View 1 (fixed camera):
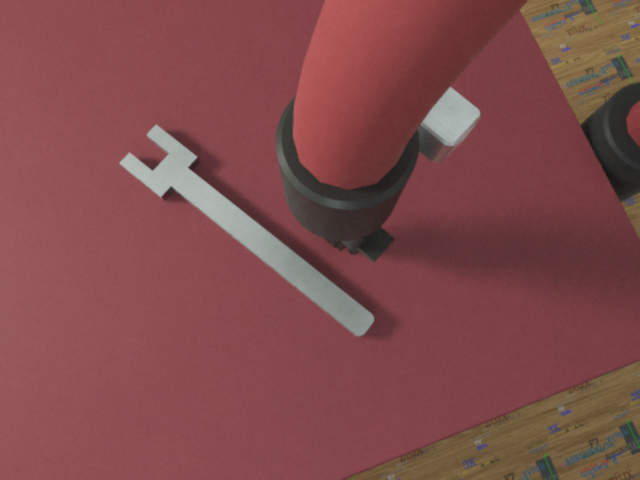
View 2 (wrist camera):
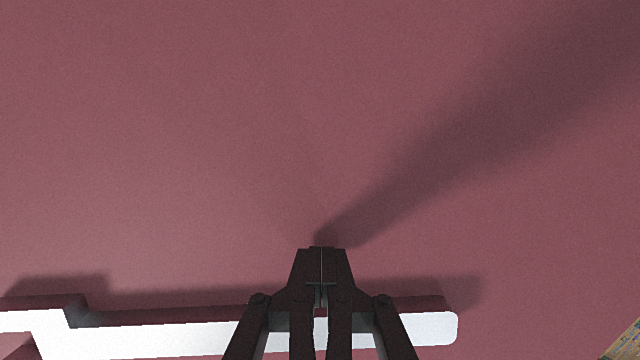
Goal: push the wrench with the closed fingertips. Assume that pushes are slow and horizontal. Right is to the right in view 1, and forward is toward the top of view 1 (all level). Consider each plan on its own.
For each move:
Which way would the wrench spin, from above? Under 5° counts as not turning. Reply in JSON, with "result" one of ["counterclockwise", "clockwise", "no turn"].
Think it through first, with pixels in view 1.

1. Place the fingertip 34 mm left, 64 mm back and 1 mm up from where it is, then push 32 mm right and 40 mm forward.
Center of mass: [239, 225]
Path: [293, 312] to [331, 265]
Looking along the push, its line passes 84 mm right of the center of mass.
Pushing on the right turns it counterclockwise.
Answer: {"result": "counterclockwise"}

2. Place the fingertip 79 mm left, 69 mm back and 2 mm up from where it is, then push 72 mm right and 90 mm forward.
Center of mass: [239, 225]
Path: [238, 318] to [325, 214]
Looking along the push, its line passes 52 mm right of the center of mass.
Pushing on the right turns it counterclockwise.
Answer: {"result": "counterclockwise"}

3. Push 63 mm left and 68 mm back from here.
Center of mass: [239, 225]
Path: [333, 238] to [259, 317]
Looking along the push, its line passes 68 mm left of the center of mass.
Pushing on the left turns it clockwise.
Answer: {"result": "clockwise"}

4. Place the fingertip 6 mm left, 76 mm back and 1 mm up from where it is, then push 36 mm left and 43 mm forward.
Center of mass: [239, 225]
Path: [327, 328] to [284, 276]
Looking along the push, its line passes 1 mm right of the center of mass.
That leaves almost no lever to turn it.
Answer: {"result": "no turn"}

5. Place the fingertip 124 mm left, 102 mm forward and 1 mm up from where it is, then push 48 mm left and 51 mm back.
Center of mass: [239, 225]
Path: [195, 128] to [137, 182]
Looking along the push, its line passes 93 mm right of the center of mass.
Pushing on the right turns it counterclockwise.
Answer: {"result": "counterclockwise"}

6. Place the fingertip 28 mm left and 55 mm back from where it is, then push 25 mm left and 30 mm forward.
Center of mass: [239, 225]
Path: [300, 302] to [271, 266]
Looking along the push, its line passes 1 mm left of the center of mass.
That leaves almost no lever to turn it.
Answer: {"result": "no turn"}
